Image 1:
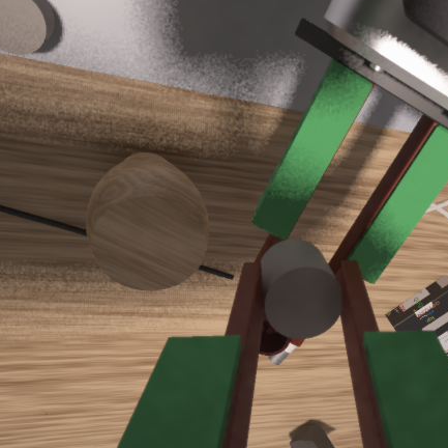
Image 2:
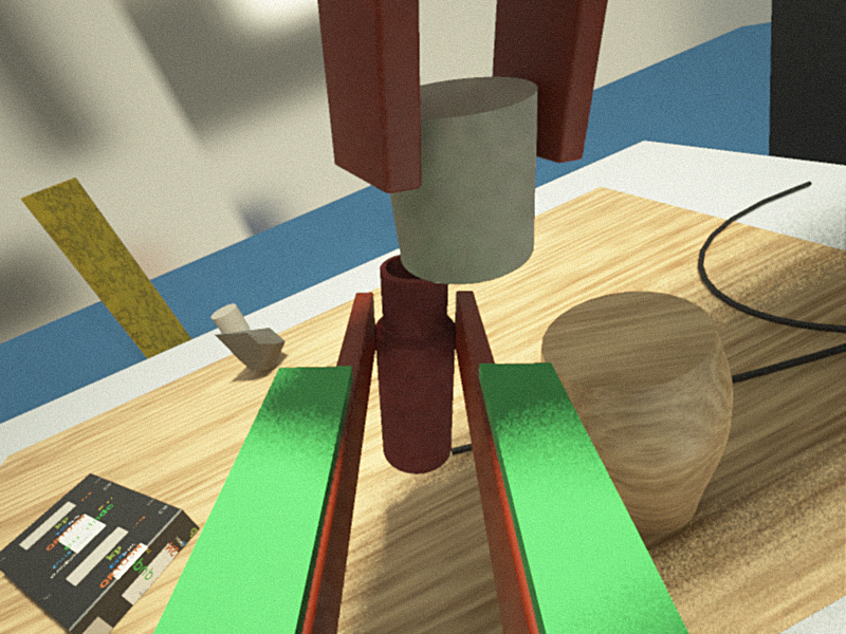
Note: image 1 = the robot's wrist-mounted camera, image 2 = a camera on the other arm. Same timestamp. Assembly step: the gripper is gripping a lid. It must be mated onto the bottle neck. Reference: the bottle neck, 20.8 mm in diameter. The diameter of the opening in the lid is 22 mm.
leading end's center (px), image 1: (292, 271)
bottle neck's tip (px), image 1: (268, 337)
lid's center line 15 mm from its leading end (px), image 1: (298, 288)
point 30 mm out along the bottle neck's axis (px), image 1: (264, 377)
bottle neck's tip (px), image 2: (414, 266)
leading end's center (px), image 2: (466, 248)
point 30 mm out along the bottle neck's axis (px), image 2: (412, 163)
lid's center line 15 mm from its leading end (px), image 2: (460, 172)
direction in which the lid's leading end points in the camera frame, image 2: [0.12, 0.79, 0.60]
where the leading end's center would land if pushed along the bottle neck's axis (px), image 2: (461, 353)
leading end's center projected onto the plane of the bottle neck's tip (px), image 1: (293, 247)
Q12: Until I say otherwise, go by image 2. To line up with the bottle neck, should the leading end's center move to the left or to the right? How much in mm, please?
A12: 12.1 mm left
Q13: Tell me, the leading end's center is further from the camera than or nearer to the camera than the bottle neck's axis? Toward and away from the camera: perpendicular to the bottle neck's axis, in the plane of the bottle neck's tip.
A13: nearer
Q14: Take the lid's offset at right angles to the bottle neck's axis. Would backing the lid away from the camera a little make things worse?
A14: No
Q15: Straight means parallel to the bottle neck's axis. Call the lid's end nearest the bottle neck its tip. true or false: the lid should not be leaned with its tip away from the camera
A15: true
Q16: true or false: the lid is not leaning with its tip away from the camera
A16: false
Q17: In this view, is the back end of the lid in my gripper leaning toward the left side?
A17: Yes
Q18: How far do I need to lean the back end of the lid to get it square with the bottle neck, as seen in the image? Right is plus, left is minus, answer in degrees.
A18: 7°
